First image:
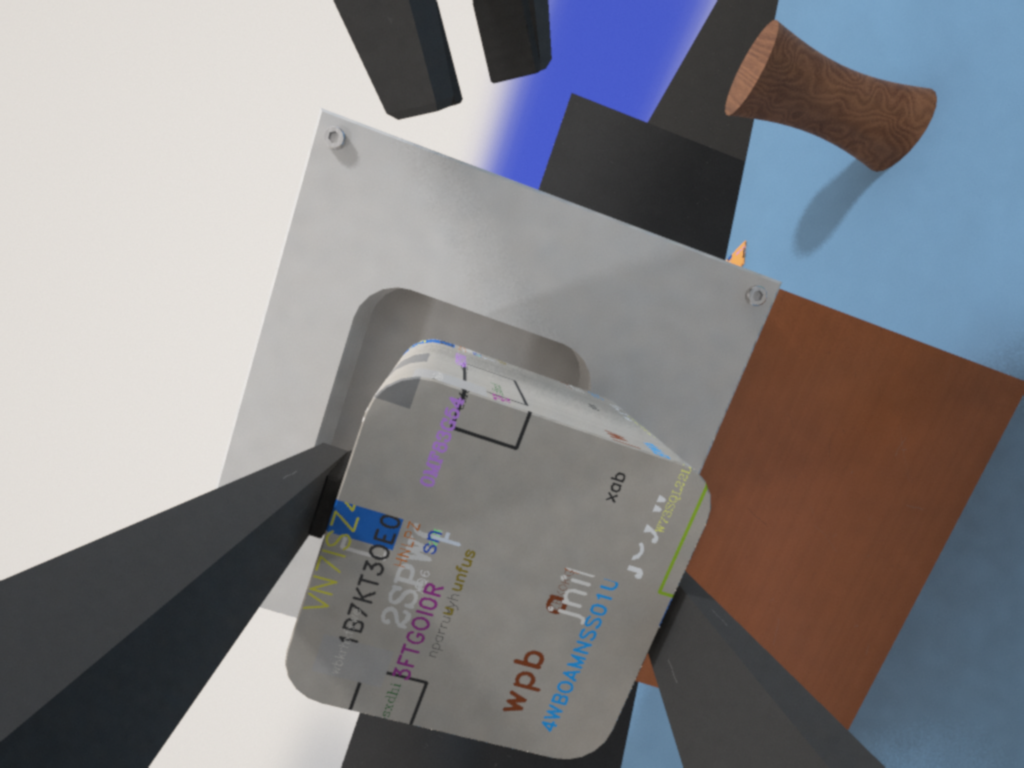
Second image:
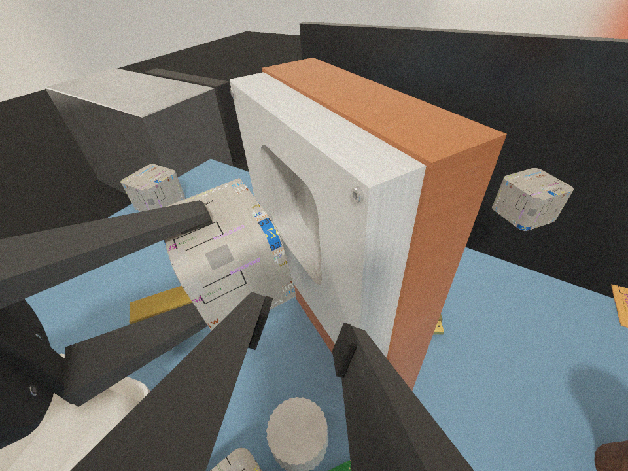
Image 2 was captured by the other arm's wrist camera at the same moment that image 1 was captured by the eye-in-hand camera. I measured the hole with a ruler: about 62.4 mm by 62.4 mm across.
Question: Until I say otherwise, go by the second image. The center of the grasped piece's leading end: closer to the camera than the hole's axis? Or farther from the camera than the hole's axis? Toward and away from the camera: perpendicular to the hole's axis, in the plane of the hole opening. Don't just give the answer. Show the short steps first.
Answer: The second image: leading end at (267, 237), hole at (290, 215)
The first image: leading end at (486, 477), hole at (448, 432)
Let g be the gap along the axis, d the offset away from the second image's camera, and s the offset downward in the second image
s ≈ 6.6 mm
In the second image it looks 16.0 mm out along the axis: 0.96 g + 0.29 d - 0.01 s = 16.0
In the first image it looks 12.0 mm across the axis (right is positive): 0.66 d + 0.75 s = 12.0
Solving: g = 13.5 mm, d = 10.7 mm
=> Farther

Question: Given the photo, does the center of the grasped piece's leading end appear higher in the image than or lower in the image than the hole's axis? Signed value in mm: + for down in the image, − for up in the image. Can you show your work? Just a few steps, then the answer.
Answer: Leading end at (267, 237), hole at (290, 215)
Gap along the axis ≈ 13.5 mm
Pushed straight in, it lands at (289, 229)
Its miss has a component of 12.3 px down in the image
Scale that way ≈ 1.85 px/mm
Offset = 12.3 / 1.85 = 6.6 mm
=> 6.6

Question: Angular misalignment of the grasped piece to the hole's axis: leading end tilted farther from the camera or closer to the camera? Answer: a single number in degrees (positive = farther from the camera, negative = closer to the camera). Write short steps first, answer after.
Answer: If it were straight, the grasped piece would be seen about 78° from end-on
It's seen about 81° from end-on
Its back end leans 81 - 78 = 3° farther from the camera, so its leading end points closer to the camera
=> -3

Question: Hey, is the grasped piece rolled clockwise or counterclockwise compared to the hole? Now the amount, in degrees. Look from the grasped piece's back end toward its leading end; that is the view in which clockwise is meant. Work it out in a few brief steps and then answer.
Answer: Across its leading end, its midline runs from (255, 197) to (277, 269)
Matched to the hole, that would run from (255, 197) to (277, 270)
So it's rolled about 1° clockwise
=> 1° clockwise

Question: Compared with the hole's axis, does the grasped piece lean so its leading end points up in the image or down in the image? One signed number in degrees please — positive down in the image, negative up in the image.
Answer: -3

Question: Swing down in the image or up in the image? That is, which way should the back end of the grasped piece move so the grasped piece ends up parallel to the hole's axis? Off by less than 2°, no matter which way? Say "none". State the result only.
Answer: Up
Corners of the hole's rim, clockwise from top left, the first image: (366, 274), (604, 358), (521, 573), (297, 503)
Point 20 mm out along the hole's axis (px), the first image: (439, 455)
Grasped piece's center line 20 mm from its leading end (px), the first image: (490, 514)
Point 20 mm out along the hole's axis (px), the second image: (254, 229)
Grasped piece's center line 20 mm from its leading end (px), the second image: (233, 253)
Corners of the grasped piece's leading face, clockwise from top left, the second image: (236, 172), (279, 229), (297, 301), (259, 243)
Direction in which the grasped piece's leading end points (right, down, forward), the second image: [0.86, -0.42, 0.28]
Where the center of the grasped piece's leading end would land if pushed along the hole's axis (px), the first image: (487, 459)

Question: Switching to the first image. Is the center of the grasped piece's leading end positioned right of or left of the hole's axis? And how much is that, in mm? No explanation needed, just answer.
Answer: 11.4 mm right

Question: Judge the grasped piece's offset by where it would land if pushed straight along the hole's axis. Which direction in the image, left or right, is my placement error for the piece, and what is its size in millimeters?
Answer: Right, 11.4 mm

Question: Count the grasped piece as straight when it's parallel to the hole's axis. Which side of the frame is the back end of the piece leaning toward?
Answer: Right

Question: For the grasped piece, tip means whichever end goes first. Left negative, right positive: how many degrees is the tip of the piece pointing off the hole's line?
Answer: -4°

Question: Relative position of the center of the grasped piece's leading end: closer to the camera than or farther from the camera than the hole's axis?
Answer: Farther

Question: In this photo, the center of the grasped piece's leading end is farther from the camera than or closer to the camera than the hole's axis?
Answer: Farther
